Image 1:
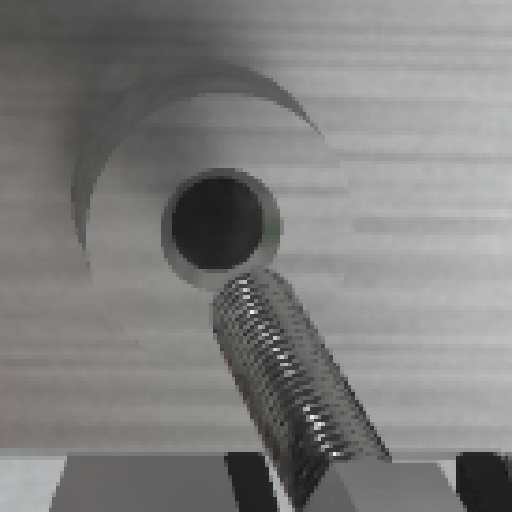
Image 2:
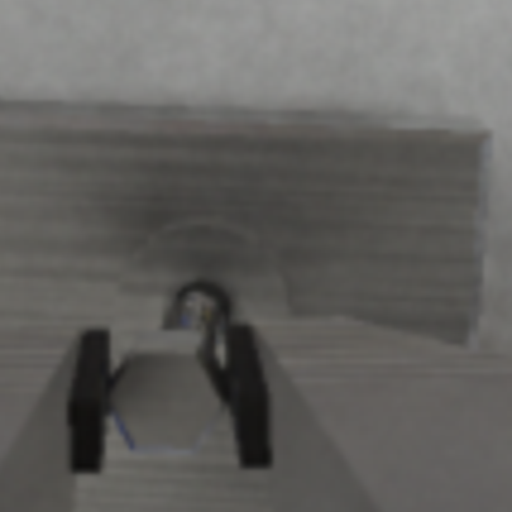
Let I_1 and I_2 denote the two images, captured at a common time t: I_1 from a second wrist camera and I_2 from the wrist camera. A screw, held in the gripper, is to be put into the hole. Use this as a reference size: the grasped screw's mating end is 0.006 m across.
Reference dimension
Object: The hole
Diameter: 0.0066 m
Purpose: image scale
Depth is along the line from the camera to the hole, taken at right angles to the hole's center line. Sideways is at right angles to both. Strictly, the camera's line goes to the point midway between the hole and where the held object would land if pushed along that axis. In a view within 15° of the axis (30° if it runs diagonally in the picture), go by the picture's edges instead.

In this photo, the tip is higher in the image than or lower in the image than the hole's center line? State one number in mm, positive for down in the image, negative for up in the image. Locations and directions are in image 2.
-1.0
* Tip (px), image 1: [254, 311]
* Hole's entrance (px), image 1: [221, 229]
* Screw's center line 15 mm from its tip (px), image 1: [318, 437]
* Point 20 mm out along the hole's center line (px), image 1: [297, 374]
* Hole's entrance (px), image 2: [201, 312]
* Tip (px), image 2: [194, 321]
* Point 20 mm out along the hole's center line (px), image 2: [186, 353]
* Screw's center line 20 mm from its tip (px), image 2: [177, 367]
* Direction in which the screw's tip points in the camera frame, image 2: [0.08, -0.22, 0.97]
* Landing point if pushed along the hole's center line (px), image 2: [201, 302]
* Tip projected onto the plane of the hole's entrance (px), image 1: [219, 245]

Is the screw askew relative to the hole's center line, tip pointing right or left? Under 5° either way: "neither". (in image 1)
neither

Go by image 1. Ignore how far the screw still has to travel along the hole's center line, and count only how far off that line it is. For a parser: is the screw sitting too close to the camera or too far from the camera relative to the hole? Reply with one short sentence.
It is too far from the camera.

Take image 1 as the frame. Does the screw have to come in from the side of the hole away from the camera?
Yes
